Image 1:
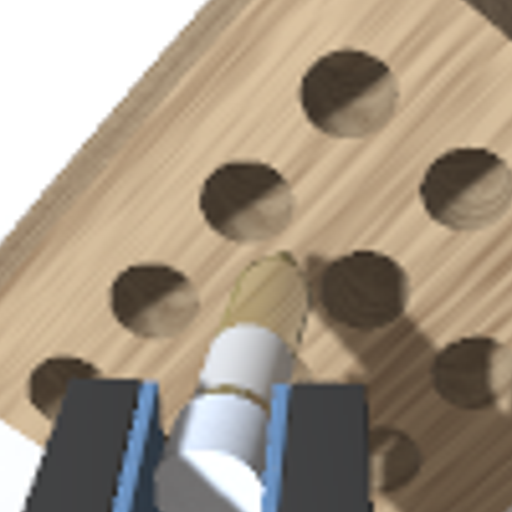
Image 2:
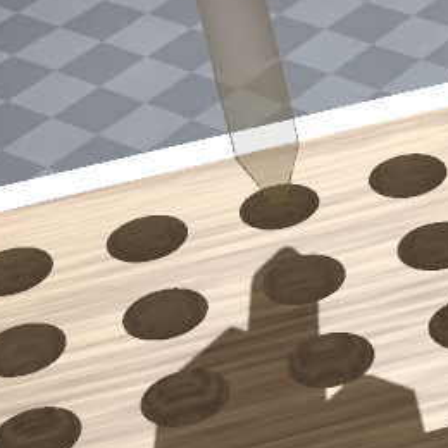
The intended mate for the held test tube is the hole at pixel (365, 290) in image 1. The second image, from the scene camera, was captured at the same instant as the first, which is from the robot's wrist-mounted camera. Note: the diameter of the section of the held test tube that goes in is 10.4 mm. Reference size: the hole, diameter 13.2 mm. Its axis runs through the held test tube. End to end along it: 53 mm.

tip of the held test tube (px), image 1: x=284, y=259
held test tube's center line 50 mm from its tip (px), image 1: x=214, y=478
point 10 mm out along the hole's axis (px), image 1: x=364, y=328
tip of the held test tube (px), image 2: x=278, y=199
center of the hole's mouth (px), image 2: x=303, y=279
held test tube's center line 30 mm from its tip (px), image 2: x=239, y=34
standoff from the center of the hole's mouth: 6.5 mm
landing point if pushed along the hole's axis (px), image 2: x=284, y=232
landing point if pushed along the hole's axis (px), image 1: x=287, y=236
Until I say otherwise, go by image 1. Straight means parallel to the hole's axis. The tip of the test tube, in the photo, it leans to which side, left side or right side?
right
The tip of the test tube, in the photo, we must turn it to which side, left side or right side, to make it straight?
left
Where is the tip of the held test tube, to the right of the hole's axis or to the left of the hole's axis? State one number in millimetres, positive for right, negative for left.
-11.6
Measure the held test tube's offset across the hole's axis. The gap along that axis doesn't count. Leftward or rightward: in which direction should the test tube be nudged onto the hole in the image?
Rightward
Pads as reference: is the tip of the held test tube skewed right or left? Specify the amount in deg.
right, 6 degrees
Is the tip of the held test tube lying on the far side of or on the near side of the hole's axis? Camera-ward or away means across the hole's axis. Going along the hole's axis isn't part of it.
near side
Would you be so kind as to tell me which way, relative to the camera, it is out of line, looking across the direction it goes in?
Toward the camera
